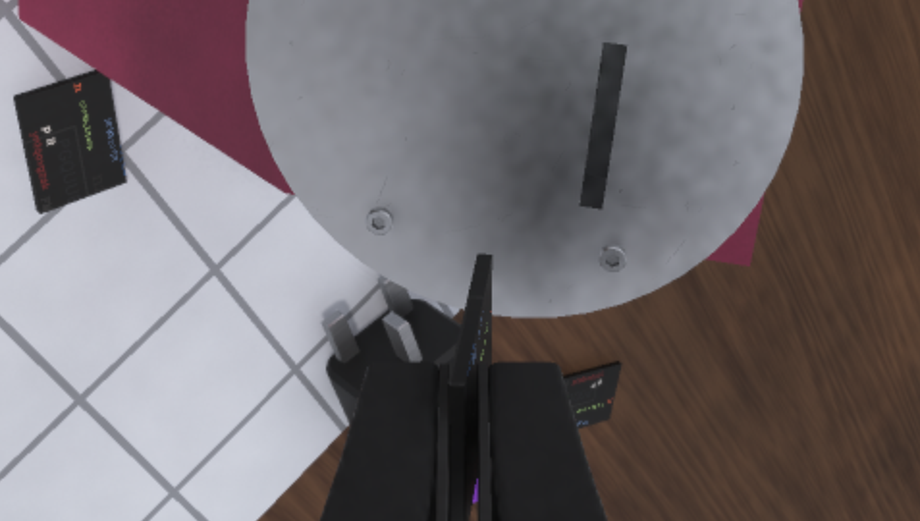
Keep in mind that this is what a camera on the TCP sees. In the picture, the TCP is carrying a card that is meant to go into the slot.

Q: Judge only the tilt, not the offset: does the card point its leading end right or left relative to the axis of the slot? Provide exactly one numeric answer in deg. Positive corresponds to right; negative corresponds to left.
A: -3

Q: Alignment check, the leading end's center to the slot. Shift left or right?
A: right

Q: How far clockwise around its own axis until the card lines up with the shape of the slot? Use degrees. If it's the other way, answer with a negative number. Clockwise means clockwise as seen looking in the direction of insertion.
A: 5

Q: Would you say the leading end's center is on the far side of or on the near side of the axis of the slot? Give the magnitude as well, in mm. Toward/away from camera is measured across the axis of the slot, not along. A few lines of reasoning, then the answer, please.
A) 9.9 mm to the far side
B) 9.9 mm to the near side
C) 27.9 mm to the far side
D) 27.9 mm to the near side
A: Leading end at (484, 327), slot at (602, 127)
Gap along the axis ≈ 15.7 mm
Pushed straight in, it lands at (498, 280)
Its miss has a component of 173.4 px to the far side
Scale that way ≈ 6.22 px/mm
Offset = 173.4 / 6.22 = 27.9 mm
Answer: C

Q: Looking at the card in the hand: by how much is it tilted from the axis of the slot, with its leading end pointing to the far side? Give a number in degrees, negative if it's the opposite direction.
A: -4

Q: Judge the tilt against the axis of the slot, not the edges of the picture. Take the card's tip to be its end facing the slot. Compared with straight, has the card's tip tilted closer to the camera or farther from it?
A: Closer to the camera.
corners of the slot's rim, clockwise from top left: (603, 41), (627, 45), (602, 209), (579, 205)
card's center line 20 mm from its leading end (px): (468, 408)
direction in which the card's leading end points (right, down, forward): [0.12, -0.45, 0.89]
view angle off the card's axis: 33 deg
